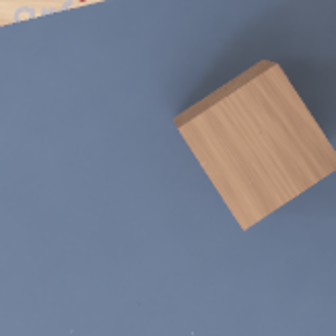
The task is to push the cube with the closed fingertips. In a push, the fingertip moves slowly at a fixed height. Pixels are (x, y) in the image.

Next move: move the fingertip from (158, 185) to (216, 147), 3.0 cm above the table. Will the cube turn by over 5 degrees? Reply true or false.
true
